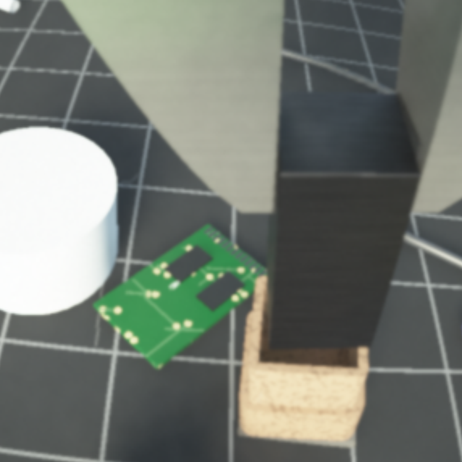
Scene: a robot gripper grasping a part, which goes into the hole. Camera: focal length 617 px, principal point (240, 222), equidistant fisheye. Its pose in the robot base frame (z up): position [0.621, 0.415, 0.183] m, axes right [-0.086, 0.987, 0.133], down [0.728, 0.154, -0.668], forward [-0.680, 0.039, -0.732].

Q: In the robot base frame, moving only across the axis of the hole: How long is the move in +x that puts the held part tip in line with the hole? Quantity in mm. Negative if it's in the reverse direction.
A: -0.6

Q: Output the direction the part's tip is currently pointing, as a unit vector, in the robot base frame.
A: [0.00, 0.13, -0.99]

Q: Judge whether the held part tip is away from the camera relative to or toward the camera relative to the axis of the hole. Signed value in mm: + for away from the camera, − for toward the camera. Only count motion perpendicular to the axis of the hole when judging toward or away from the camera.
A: -0.5

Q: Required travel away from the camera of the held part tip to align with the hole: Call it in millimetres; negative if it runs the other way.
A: 0.5

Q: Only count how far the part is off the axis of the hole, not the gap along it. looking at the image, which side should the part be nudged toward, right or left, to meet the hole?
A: left

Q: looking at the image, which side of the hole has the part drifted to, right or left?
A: right

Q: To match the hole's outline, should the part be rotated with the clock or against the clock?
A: with

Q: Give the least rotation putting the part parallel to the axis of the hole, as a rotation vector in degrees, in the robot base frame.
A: [0, 0, 0]
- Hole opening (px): (309, 324)
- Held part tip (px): (316, 307)
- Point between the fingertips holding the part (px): (335, 182)
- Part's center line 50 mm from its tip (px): (342, 135)
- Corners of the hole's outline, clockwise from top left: (264, 282), (356, 288), (359, 368), (257, 362)

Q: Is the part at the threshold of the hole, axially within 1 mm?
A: No
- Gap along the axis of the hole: 7.9 mm
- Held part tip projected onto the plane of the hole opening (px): (313, 326)
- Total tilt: 0°
